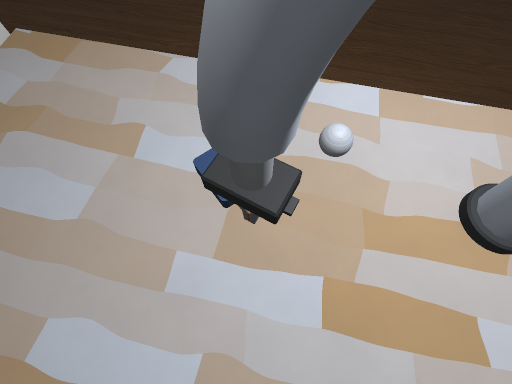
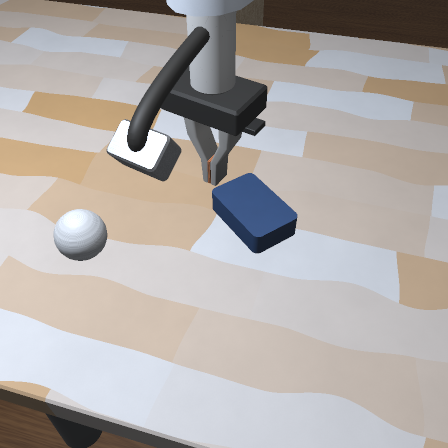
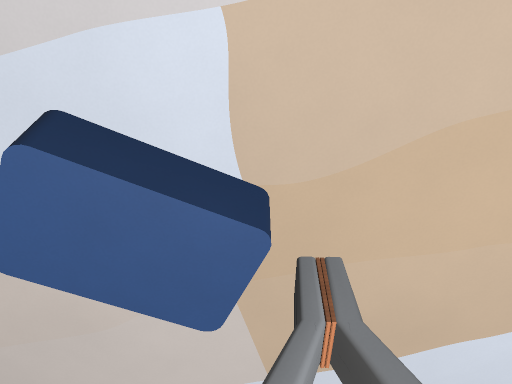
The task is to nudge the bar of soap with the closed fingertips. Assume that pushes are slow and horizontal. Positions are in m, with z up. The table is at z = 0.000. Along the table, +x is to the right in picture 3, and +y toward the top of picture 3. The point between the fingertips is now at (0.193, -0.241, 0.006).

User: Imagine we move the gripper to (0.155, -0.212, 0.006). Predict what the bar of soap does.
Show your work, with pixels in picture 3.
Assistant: The push goes from (317, 279) to (212, 216).
In picture 3, it goes mostly left.
The center of mass is at (136, 229). Projected to the push's height, it's at (140, 219).
The push's line passes above the center of mass.
Pushing left, above the center of mass, turns it counterclockwise.
Answer: It slides, and turns counterclockwise by about 20° (seen from above).
